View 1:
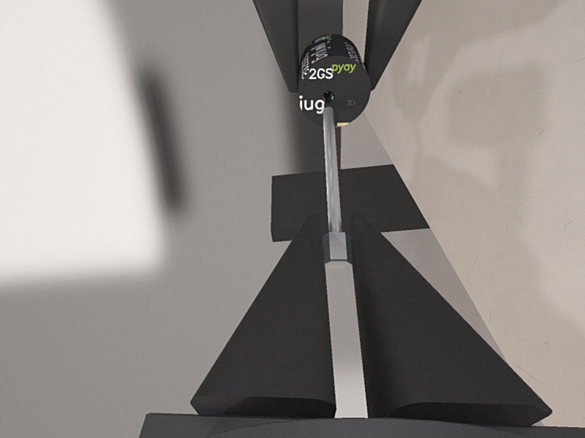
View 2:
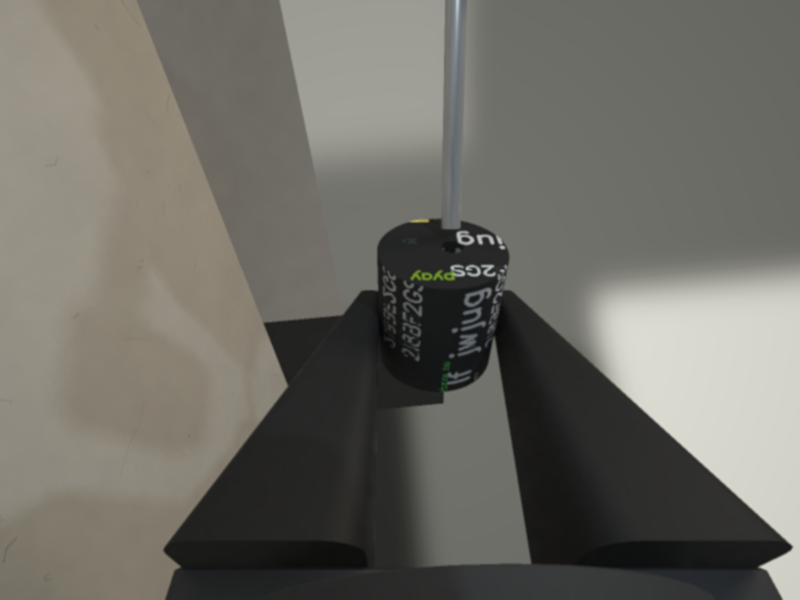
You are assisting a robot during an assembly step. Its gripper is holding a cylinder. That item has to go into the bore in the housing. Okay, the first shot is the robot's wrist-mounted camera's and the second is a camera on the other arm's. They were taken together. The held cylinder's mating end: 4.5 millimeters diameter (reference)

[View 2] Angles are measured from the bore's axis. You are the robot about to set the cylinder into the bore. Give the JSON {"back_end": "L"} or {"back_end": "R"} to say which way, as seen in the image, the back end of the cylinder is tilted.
{"back_end": "L"}
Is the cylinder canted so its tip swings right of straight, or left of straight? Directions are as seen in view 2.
Right
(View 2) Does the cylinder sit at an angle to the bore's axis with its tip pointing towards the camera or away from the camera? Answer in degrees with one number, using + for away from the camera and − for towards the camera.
-21.3
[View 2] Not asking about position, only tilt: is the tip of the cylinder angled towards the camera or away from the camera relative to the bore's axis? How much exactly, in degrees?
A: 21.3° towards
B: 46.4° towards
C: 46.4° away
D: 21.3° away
A
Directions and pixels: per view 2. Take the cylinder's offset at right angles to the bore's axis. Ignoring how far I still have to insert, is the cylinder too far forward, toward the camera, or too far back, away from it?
It's too far back.
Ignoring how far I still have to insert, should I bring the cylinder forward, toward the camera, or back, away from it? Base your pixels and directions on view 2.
I should bring it forward.
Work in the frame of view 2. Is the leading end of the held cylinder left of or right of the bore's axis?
left
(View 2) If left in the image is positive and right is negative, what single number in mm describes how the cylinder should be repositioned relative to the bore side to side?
-0.8 mm
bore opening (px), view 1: (328, 97)
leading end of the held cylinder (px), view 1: (328, 110)
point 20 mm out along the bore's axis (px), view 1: (331, 118)
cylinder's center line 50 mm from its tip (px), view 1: (334, 216)
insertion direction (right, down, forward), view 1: [0.04, -0.69, 0.72]
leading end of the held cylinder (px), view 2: (450, 227)
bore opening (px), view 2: (452, 246)
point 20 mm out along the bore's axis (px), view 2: (460, 161)
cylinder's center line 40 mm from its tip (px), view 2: (455, 36)
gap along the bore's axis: 2.2 mm
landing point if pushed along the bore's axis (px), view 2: (449, 235)
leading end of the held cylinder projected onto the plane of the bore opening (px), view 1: (327, 108)
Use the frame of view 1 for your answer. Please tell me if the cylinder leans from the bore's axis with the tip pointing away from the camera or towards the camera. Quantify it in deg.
towards, 21.5°
